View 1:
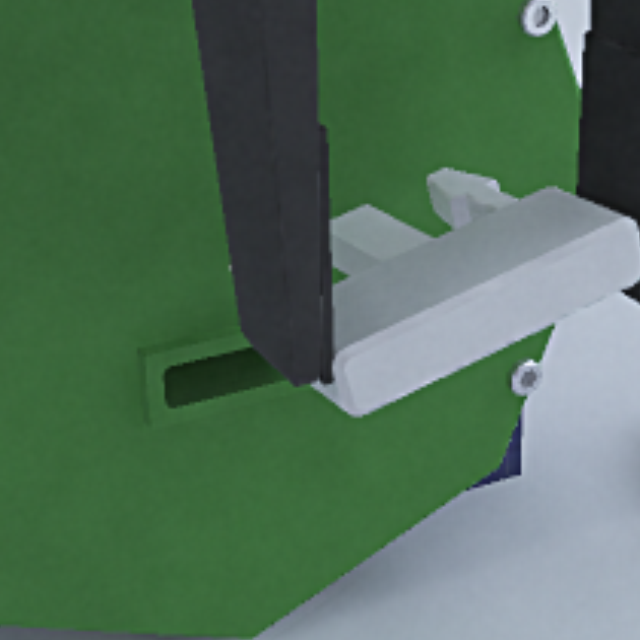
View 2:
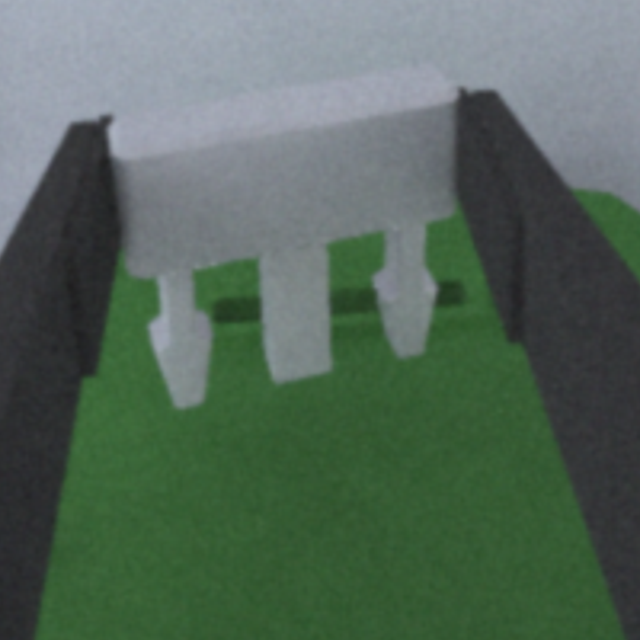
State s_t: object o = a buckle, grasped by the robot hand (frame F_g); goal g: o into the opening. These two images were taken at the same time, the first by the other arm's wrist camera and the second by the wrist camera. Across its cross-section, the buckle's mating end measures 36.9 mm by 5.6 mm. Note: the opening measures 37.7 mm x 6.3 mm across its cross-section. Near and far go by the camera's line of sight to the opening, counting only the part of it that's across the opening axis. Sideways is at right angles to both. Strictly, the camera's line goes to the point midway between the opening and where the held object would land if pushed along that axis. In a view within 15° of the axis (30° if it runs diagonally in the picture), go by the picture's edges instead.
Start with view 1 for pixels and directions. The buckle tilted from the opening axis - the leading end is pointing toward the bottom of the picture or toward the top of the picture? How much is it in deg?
3 deg down
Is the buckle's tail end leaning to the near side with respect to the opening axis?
yes
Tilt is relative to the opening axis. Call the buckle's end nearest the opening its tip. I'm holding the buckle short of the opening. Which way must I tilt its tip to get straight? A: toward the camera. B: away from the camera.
A
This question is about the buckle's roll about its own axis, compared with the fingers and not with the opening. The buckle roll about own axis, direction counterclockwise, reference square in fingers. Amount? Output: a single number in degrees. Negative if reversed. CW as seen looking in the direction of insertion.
12
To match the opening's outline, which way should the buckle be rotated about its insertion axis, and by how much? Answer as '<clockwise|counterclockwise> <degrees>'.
clockwise 12
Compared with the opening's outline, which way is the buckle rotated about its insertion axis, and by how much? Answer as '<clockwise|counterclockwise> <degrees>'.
counterclockwise 12
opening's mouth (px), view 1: (291, 358)
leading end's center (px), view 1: (346, 233)
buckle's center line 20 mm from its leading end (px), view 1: (416, 272)
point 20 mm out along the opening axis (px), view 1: (359, 419)
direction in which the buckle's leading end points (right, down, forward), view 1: [-0.44, -0.34, 0.83]
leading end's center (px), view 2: (297, 364)
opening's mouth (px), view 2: (339, 301)
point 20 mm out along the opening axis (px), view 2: (332, 182)
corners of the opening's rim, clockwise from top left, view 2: (213, 298), (462, 279), (470, 304), (212, 324)
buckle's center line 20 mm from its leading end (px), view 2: (291, 242)
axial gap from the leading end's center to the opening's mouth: 4 mm
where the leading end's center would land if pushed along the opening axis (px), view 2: (299, 389)
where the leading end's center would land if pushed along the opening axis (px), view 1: (333, 223)
